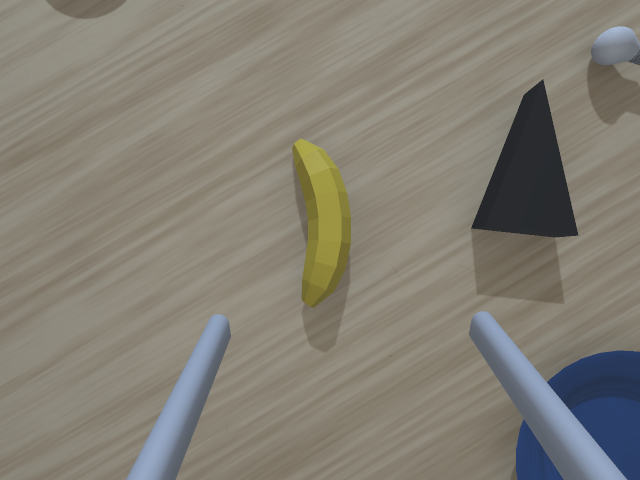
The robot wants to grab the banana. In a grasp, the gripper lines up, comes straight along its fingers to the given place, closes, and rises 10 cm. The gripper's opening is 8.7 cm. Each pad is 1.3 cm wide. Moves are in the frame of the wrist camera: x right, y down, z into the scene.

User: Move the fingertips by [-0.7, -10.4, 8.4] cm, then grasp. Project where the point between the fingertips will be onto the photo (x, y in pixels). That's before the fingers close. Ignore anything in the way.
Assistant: [326, 123]

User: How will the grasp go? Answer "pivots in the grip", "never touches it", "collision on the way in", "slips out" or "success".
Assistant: never touches it
